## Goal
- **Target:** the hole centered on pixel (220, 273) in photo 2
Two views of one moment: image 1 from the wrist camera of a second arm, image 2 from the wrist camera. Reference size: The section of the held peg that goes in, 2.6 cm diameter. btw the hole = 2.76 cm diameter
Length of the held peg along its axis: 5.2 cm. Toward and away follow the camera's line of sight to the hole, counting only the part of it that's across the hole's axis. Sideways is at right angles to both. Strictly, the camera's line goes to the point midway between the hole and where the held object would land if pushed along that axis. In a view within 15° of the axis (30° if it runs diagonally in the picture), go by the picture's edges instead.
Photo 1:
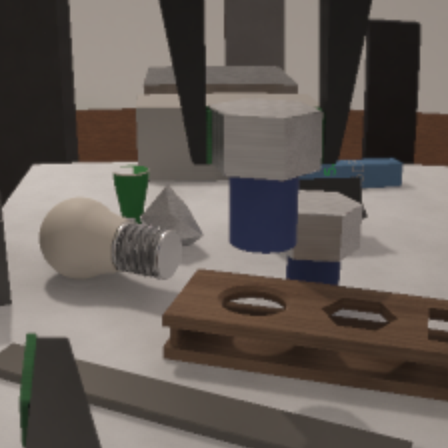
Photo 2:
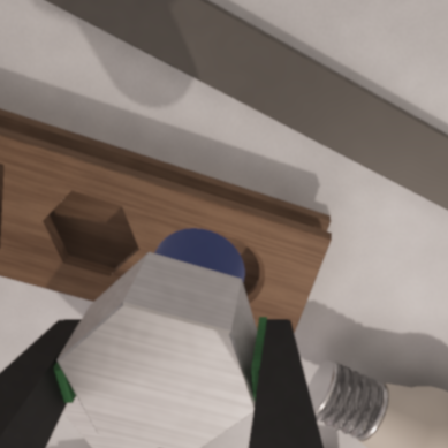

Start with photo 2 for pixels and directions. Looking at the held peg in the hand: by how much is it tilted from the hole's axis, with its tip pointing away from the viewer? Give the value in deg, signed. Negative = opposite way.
0.4
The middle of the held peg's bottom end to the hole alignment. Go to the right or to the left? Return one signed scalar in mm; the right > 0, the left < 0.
6.7
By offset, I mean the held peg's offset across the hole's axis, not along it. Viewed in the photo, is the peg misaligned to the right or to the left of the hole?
Left
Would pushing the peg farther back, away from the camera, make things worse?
No
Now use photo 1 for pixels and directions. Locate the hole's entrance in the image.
(254, 299)
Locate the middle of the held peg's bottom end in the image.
(262, 241)
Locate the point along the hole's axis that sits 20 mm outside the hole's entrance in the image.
(256, 255)
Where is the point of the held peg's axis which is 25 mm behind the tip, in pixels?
(264, 178)
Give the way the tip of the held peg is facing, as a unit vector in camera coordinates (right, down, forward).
[0.07, 0.89, 0.45]
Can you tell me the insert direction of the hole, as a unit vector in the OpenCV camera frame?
[0.06, 0.89, 0.45]
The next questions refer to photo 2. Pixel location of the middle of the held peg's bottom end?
(199, 269)
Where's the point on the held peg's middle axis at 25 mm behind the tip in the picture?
(183, 317)
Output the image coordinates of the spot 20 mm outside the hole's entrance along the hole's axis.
(212, 303)
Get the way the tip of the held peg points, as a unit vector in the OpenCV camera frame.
[-0.01, -0.55, 0.84]
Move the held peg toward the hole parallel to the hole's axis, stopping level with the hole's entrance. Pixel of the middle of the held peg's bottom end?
(216, 222)
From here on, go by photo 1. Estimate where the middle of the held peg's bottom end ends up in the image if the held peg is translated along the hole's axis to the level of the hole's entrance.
(259, 320)
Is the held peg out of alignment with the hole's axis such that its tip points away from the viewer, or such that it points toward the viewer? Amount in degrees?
0.2° away
